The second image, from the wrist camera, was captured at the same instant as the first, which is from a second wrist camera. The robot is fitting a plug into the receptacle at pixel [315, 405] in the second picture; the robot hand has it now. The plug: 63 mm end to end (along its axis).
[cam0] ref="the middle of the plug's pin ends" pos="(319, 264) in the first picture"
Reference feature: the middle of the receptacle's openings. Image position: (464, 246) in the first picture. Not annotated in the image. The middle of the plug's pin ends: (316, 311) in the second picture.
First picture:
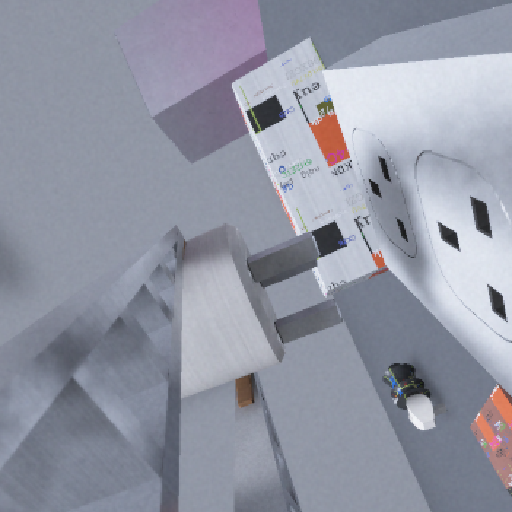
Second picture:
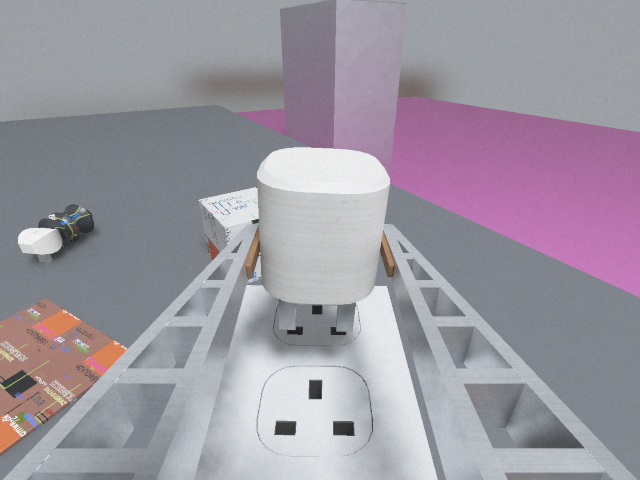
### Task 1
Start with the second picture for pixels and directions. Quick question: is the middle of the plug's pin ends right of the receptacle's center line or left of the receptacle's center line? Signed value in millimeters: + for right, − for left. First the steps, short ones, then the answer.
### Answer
Tip at (316, 311), receptacle at (315, 405)
Gap along the axis ≈ 30.2 mm
Pushed straight in, it lands at (316, 362)
Its miss has a component of 1.7 px right
Scale that way ≈ 2.33 px/mm
Offset = 1.7 / 2.33 = 0.7 mm
Answer: 0.7
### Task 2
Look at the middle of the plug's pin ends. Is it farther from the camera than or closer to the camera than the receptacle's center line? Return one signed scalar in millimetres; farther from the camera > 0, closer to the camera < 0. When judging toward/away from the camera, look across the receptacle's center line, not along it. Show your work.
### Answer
The second picture: tip at (316, 311), receptacle at (315, 405)
The first picture: tip at (319, 264), receptacle at (464, 246)
Let g be the gap along the axis, d the offset away from the second picture's camera, and s the offset to the right in the second picture
s ≈ 0.7 mm
In the second picture it looks 35.0 mm out along the axis: 0.58 g + 0.82 d = 35.0
In the first picture it looks 34.5 mm out along the axis: 0.94 g + 0.29 d - 0.17 s = 34.5
Solving: g = 30.3 mm, d = 21.3 mm
Answer: 21.3
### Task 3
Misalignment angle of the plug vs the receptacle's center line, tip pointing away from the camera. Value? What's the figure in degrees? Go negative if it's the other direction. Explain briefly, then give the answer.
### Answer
If it were straight, the plug would be seen about 49° from end-on
It's seen about 49° from end-on
Its rear end leans 49 - 49 = 0°
Answer: 0
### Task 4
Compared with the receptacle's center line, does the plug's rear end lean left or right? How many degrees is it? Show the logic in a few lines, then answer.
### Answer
Tip at (316, 311)
50 mm back along its center line: (321, 199)
If it were straight, that would be at (315, 199)
The difference has a component of 6.6 px right
At about 2.91 px/mm, that's 6.6 / 2.91 = 2.3 mm
Its rear end leans asin(2.3 / 50) = 3° that way, so its tip points left
Answer: 3 degrees right
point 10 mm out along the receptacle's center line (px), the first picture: (421, 265)
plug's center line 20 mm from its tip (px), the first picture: (256, 290)
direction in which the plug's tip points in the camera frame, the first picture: [0.91, -0.36, -0.21]
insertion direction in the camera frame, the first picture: [0.89, -0.40, -0.23]
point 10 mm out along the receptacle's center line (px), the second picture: (314, 388)
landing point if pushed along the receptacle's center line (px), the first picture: (422, 218)
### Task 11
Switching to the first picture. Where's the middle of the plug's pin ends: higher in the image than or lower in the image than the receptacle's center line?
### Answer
higher
